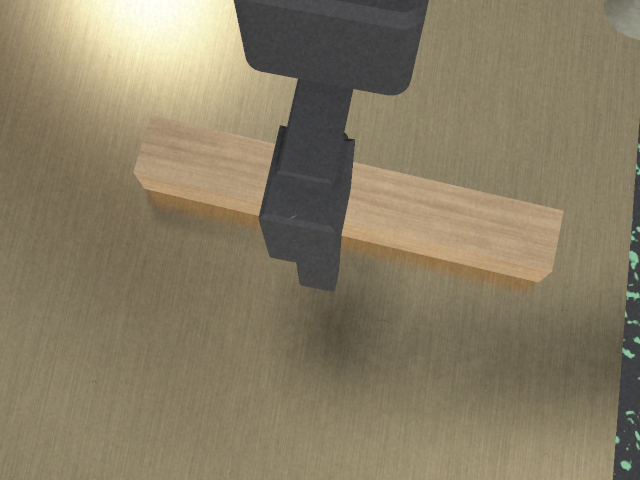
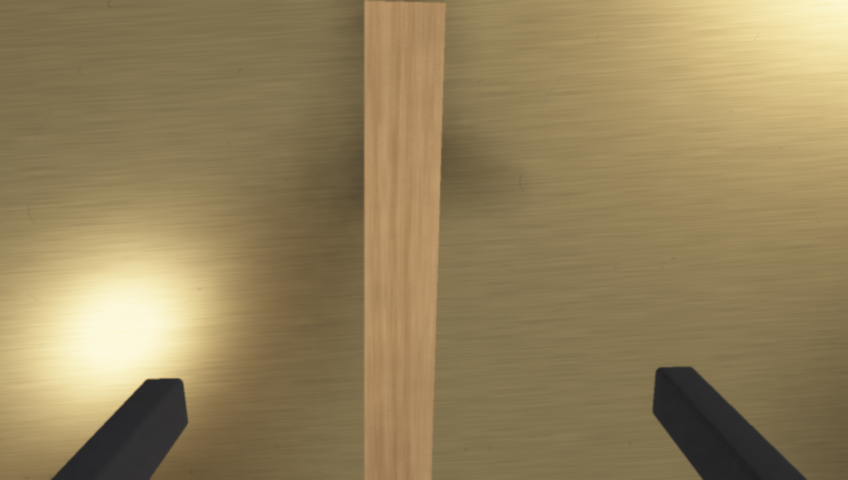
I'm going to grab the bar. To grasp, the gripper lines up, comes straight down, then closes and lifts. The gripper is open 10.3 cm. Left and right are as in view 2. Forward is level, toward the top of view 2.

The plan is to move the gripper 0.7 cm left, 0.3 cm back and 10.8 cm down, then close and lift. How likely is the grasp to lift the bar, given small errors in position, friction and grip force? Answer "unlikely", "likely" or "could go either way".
could go either way

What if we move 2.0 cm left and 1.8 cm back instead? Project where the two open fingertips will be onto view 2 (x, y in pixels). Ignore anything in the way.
(106, 474) and (558, 463)

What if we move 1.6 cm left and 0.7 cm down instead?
(131, 385) and (574, 375)

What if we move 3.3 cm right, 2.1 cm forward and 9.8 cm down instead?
(368, 217) and (643, 212)
